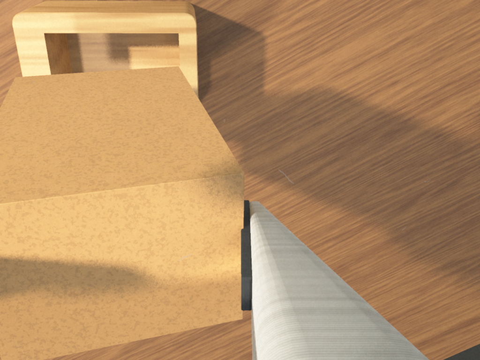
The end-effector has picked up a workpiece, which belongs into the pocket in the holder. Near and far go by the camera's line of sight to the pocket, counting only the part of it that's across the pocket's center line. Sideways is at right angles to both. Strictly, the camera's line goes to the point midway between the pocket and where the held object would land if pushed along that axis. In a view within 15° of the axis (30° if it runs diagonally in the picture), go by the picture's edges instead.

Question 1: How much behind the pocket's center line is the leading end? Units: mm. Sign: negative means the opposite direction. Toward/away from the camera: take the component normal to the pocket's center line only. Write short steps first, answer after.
Leading end at (108,126), pocket at (117,82)
Gap along the axis ≈ 47.6 mm
Pushed straight in, it lands at (123,88)
Its miss has a component of 2.4 px away from the viewer
Scale that way ≈ 2.17 px/mm
Offset = 2.4 / 2.17 = 1.1 mm
=> 1.1
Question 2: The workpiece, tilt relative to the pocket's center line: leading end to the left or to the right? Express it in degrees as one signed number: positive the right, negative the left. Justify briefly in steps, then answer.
Leading end at (108,126)
50 mm back along its center line: (113,196)
If it were straight, that would be at (79,195)
The difference has a component of 31.8 px to the right
At about 4.0 px/mm, that's 31.8 / 4.0 = 8.0 mm
Its rear end leans asin(8.0 / 50) = 9° that way, so its leading end points to the left
=> -9
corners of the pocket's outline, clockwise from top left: (43,33), (178,33), (182,126), (60,129)
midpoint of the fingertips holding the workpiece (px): (122,213)
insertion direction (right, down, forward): [-0.11, -0.46, 0.88]
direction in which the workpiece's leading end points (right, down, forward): [-0.27, -0.46, 0.84]
